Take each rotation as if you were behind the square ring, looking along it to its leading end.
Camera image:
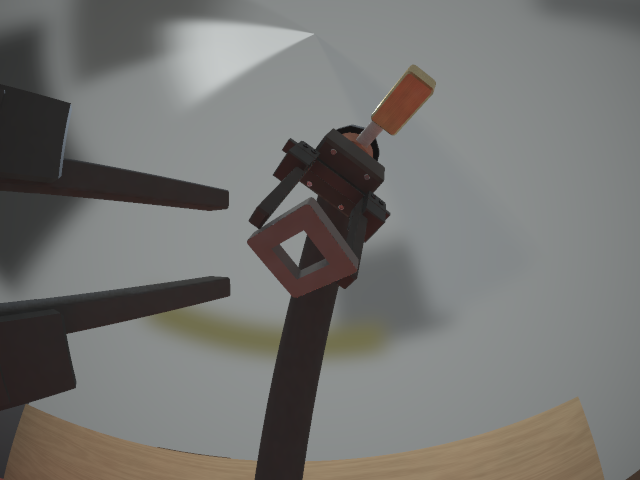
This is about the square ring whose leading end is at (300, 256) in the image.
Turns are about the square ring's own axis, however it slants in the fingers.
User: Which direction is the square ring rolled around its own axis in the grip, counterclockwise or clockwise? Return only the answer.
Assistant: counterclockwise
